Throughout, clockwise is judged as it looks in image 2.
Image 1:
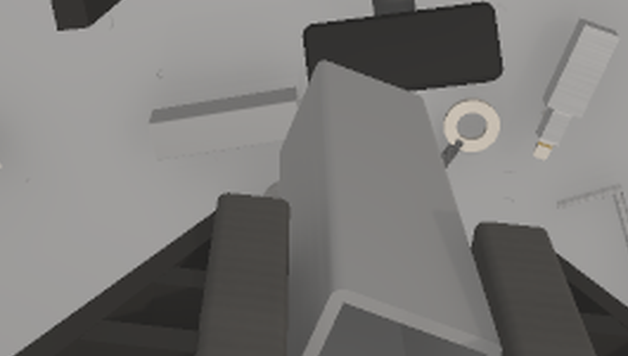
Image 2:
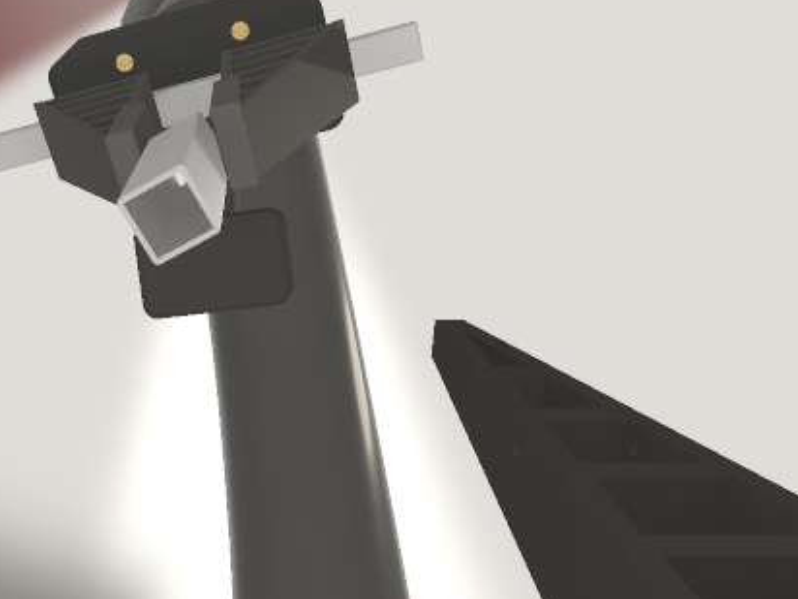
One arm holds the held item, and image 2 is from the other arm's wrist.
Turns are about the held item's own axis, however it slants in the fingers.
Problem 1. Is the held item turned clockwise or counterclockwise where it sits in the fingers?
counterclockwise
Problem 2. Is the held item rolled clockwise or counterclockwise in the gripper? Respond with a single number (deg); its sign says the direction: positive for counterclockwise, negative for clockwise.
15
